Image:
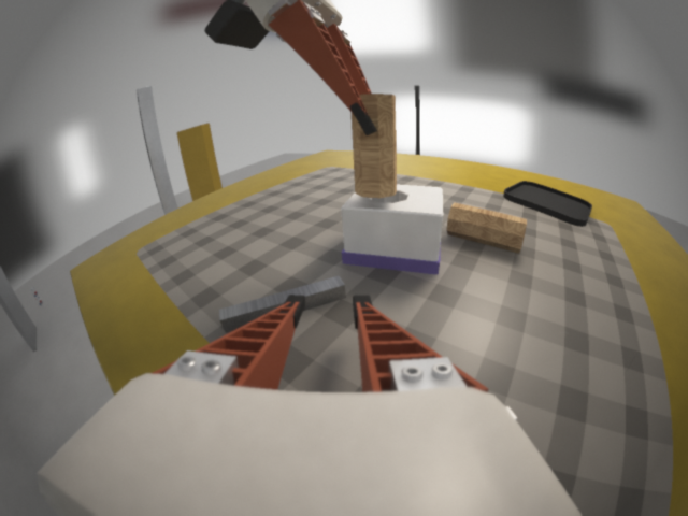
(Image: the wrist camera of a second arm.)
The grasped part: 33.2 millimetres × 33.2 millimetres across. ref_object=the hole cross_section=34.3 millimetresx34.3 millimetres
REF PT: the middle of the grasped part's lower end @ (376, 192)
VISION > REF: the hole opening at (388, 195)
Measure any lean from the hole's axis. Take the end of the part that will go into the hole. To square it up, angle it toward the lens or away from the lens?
Away from the lens
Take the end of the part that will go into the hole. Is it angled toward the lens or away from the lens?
Toward the lens
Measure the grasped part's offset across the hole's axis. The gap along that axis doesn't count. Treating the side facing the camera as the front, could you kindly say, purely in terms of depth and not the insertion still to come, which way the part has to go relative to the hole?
Toward the back
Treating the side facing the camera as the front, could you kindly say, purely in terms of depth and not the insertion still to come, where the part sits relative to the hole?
In front of it
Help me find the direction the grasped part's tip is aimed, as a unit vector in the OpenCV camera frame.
[0.06, 0.87, 0.48]
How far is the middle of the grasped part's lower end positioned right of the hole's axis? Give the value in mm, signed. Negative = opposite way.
-11
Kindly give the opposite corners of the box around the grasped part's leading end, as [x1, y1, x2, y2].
[355, 187, 396, 198]
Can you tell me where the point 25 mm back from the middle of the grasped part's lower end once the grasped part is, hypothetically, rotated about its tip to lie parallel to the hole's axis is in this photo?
(375, 163)
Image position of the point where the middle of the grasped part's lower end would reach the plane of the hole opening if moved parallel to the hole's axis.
(376, 200)
